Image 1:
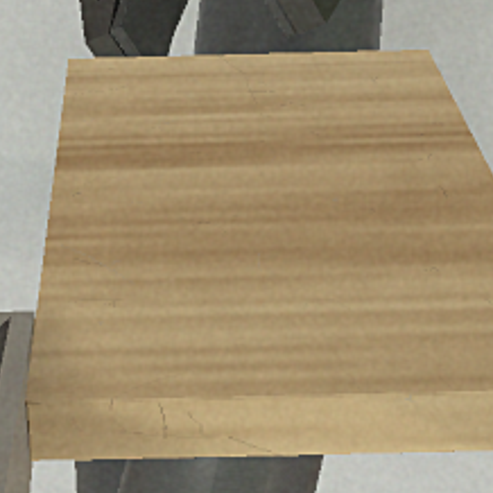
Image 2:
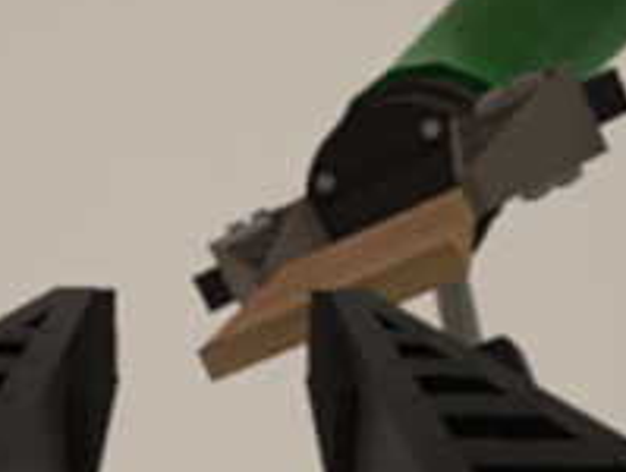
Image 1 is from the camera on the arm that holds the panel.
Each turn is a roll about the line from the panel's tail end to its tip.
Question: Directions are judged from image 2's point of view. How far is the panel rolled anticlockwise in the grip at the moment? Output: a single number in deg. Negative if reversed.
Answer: -2
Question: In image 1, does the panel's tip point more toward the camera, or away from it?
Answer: away
